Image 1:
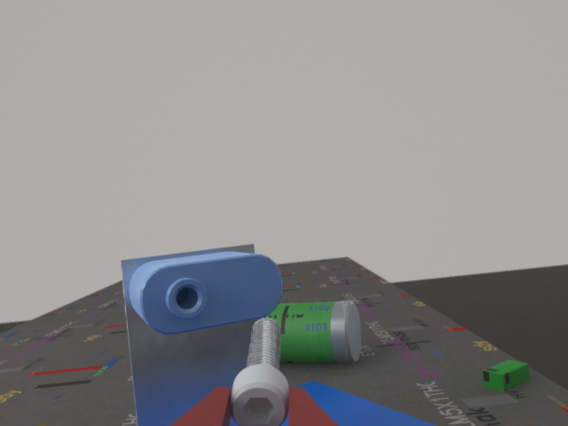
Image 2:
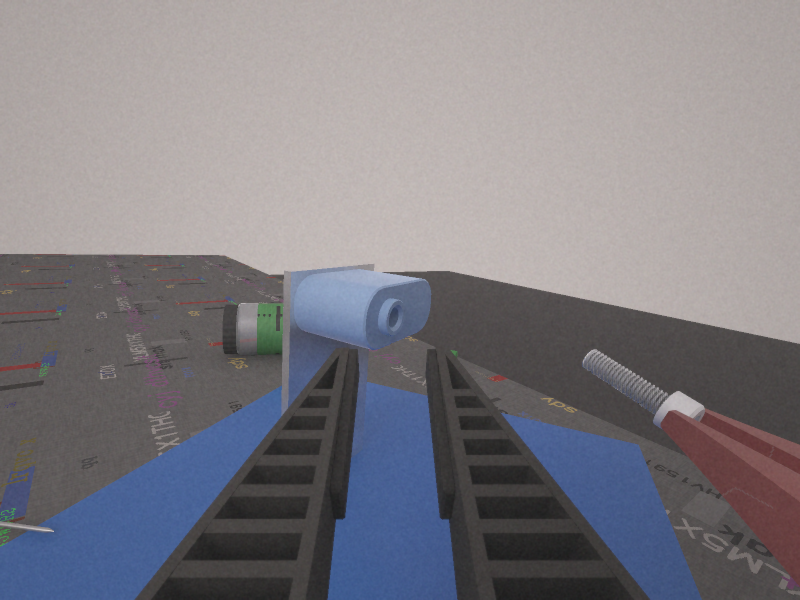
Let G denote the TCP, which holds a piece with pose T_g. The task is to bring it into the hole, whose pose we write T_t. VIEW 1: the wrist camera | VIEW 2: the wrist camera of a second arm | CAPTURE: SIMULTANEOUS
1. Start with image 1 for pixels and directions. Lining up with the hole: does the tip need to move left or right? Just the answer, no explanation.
left
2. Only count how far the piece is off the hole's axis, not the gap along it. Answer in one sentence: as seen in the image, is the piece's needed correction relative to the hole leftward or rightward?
Its needed correction is leftward.
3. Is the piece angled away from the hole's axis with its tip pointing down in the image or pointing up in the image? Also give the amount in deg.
18 degrees up
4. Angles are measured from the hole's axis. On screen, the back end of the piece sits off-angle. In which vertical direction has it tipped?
Down
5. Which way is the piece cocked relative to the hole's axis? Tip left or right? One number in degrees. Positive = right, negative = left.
23
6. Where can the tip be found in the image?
(266, 330)
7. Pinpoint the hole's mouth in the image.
(187, 298)
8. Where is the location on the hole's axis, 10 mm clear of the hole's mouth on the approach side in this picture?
(193, 301)
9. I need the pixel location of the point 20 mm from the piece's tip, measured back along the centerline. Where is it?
(262, 371)
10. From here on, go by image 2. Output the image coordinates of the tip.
(589, 358)
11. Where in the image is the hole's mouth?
(396, 318)
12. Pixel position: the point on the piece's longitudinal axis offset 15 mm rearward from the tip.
(629, 383)
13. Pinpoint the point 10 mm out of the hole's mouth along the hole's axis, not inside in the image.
(416, 322)
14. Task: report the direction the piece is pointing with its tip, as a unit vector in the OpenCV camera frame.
[-0.51, -0.45, 0.73]
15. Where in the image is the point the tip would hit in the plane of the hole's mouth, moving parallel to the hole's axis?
(400, 317)
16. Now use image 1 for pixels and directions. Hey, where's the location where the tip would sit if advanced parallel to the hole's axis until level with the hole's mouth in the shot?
(198, 298)
